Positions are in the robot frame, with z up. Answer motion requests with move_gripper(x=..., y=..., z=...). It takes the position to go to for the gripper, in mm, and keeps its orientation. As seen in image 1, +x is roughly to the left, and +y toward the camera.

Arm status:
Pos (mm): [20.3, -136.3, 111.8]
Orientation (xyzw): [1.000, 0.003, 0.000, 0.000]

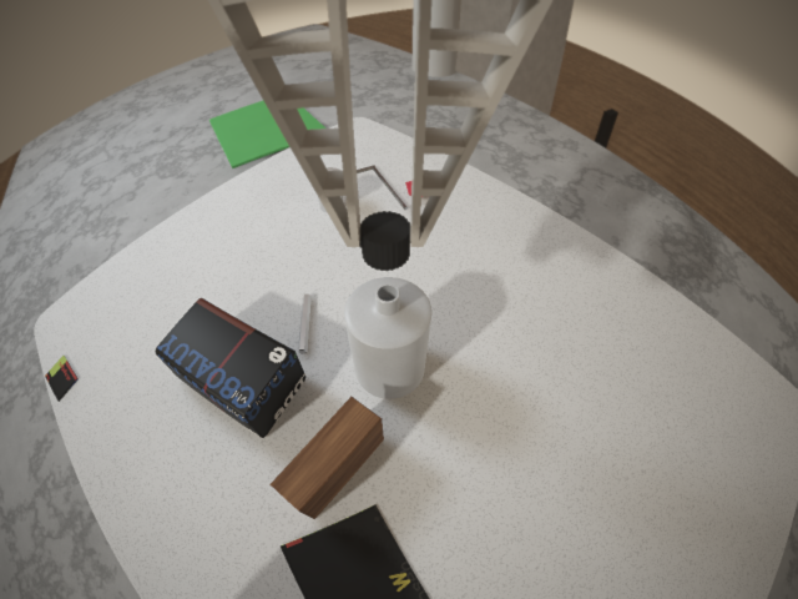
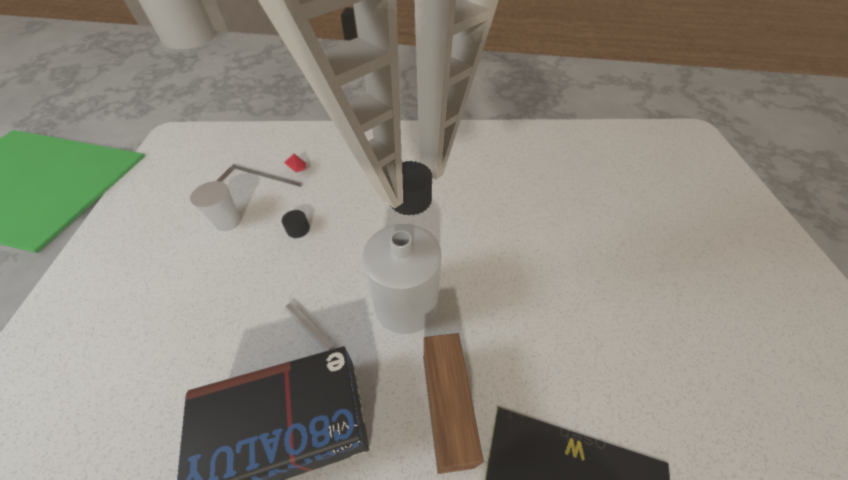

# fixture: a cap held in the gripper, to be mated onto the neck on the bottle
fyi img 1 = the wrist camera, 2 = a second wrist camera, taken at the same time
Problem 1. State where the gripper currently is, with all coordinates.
[20.3, -136.3, 111.8]

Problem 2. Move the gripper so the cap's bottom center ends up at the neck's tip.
move_gripper(x=20.5, y=-144.1, z=78.6)

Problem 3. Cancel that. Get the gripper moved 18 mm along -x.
move_gripper(x=2.3, y=-136.3, z=111.8)
